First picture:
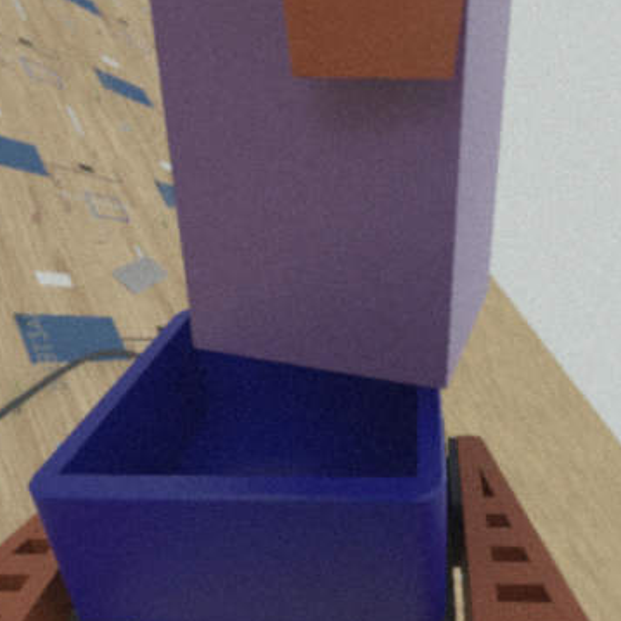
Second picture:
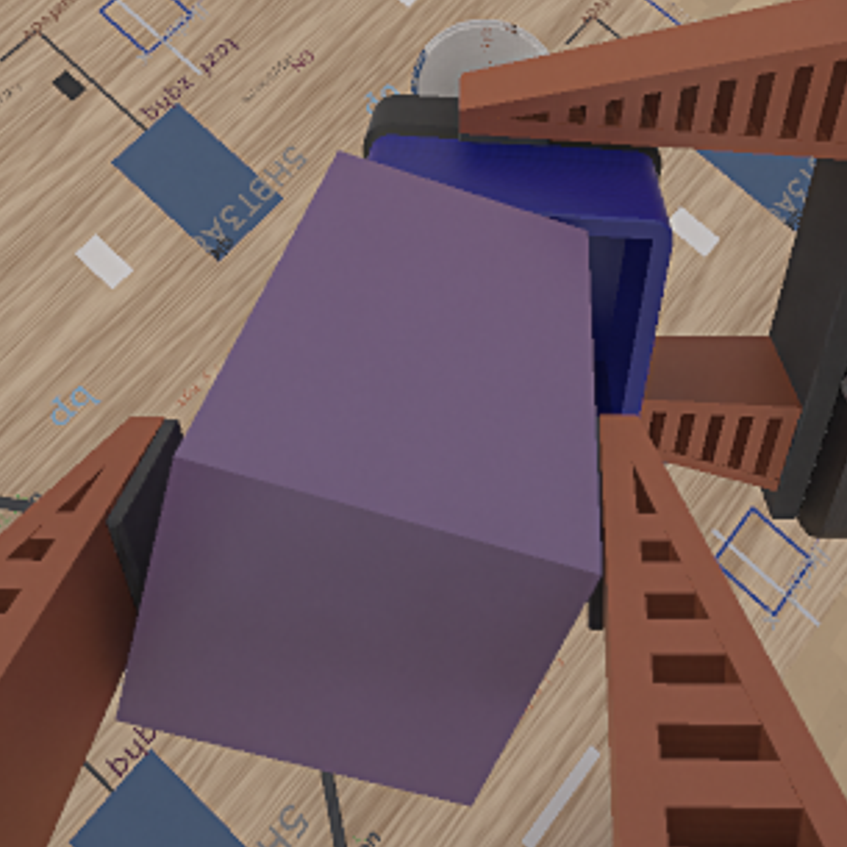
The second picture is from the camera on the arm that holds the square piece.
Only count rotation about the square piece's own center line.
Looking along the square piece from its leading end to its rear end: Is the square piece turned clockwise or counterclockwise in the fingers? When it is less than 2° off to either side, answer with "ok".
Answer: Counterclockwise
